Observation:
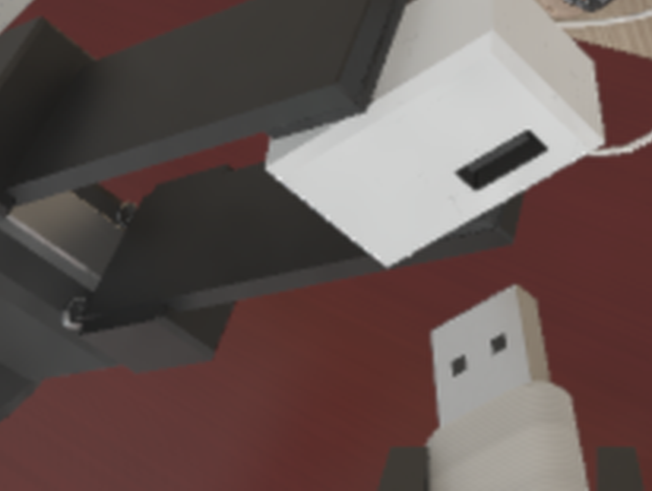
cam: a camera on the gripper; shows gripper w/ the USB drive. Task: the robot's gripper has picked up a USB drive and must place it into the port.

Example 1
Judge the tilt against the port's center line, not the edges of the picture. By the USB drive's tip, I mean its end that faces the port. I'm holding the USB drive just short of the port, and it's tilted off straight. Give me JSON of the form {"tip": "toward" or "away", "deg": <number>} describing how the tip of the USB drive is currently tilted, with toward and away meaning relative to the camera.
{"tip": "toward", "deg": 4}
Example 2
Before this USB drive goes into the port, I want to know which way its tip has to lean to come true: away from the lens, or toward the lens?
Away from the lens
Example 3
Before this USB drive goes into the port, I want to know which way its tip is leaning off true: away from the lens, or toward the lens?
Toward the lens
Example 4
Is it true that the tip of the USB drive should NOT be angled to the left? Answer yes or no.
yes
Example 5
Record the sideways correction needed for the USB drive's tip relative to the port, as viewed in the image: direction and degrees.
Right, 6°
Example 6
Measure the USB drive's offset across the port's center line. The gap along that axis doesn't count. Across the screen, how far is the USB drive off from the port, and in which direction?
2.9 mm to the left
